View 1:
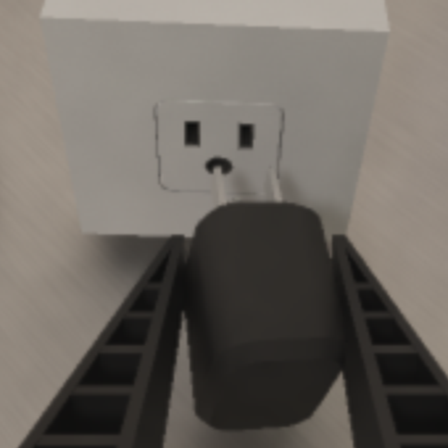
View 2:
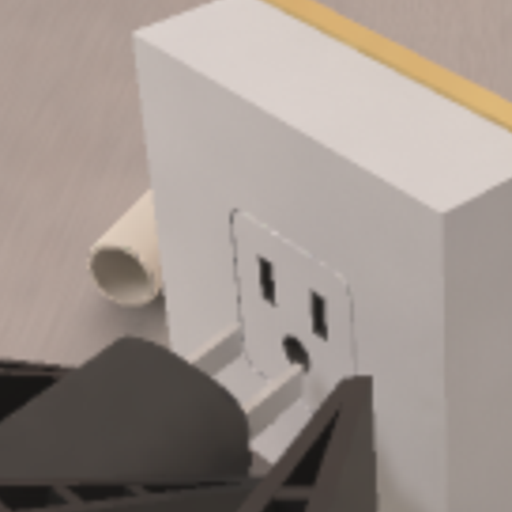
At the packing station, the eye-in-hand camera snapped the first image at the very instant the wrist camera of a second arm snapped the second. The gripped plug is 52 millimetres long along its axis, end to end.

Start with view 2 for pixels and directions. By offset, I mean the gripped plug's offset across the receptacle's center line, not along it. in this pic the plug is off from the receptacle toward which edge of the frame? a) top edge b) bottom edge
b
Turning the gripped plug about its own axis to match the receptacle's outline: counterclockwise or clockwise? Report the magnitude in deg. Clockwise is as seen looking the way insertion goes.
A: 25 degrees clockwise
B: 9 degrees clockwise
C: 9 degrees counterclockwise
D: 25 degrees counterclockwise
C
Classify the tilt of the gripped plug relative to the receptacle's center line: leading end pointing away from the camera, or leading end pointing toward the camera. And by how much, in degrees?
4 degrees away
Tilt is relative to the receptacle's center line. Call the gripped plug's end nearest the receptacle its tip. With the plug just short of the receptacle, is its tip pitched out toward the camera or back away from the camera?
Back away from the camera
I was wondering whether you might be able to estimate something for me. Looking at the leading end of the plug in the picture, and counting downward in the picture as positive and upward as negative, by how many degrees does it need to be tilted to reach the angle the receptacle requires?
+8°
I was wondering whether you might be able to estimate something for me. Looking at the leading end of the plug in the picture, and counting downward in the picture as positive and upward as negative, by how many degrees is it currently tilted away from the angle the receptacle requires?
-8°
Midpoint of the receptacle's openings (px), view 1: [218, 150]
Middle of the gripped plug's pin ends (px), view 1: [238, 188]
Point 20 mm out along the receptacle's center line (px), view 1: [215, 215]
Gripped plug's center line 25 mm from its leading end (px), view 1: [253, 280]
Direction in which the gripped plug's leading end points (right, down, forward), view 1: [-0.15, -0.77, 0.62]
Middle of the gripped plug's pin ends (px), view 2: [268, 381]
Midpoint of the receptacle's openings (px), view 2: [294, 324]
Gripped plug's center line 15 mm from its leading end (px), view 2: [199, 436]
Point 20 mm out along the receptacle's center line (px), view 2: [190, 381]
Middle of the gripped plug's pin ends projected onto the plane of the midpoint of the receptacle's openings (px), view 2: [315, 355]
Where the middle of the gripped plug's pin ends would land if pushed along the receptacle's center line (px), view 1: [238, 160]
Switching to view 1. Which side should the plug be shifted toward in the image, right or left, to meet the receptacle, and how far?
Left, 4.9 mm
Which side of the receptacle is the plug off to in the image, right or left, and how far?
Right, 4.9 mm
